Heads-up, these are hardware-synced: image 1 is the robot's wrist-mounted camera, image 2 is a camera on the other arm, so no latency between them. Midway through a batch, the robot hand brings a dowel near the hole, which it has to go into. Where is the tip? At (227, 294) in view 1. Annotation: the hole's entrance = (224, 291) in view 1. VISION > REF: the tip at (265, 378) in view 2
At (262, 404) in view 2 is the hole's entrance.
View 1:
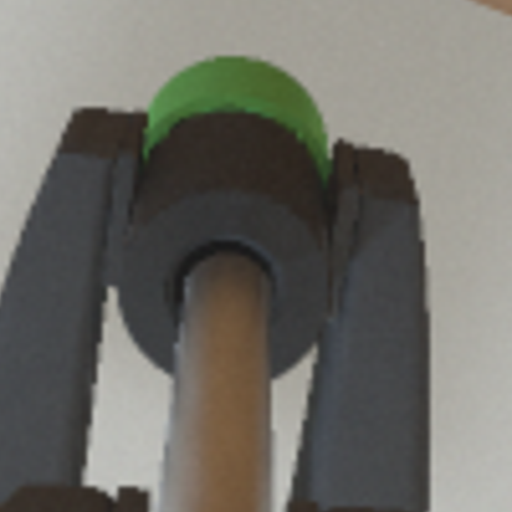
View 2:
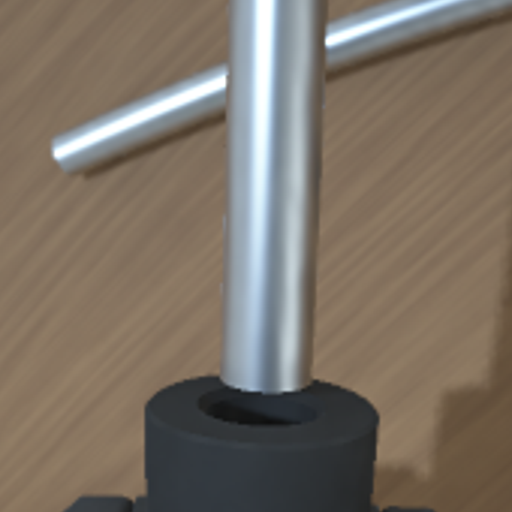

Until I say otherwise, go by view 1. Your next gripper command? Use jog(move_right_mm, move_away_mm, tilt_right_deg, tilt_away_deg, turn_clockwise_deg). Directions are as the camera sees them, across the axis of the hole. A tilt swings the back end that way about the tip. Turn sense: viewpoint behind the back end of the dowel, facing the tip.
jog(-0.3, 0.5, 0, 0, 0)
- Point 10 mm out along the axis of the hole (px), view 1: (222, 328)
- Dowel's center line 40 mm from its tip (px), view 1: (217, 477)
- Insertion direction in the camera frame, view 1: [0.06, -0.49, 0.87]
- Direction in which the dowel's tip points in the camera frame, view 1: [0.06, -0.49, 0.87]
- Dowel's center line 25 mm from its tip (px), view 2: (275, 83)
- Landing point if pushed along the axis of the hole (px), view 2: (264, 402)
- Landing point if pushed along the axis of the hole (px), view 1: (228, 286)
